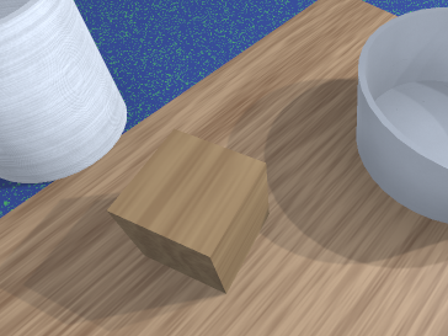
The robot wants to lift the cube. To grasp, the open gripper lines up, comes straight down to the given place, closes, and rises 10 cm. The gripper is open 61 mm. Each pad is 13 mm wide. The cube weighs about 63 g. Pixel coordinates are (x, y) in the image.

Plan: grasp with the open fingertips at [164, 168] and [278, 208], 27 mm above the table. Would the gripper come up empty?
No.
